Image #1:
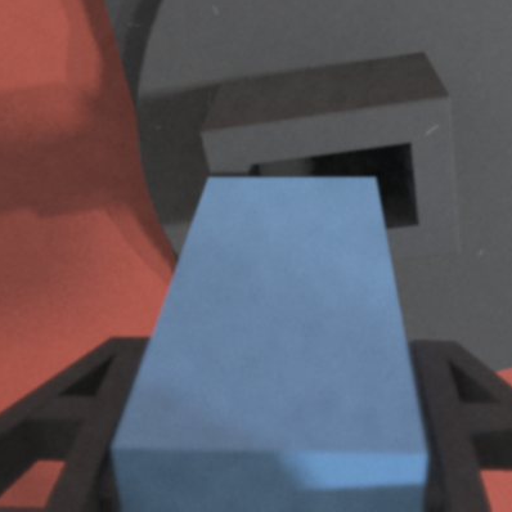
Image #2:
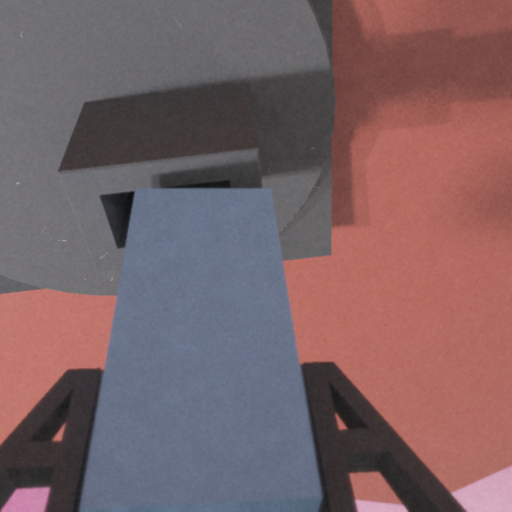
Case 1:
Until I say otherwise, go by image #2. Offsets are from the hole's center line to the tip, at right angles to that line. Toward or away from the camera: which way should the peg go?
Away from the camera
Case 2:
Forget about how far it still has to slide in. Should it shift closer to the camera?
No
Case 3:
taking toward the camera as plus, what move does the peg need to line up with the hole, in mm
-2.9 mm
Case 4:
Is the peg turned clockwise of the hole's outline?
Yes.
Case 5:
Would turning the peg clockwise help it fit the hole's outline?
No.
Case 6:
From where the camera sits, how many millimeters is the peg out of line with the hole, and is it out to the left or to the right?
6.8 mm, to the right
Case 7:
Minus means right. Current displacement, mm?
-6.8 mm
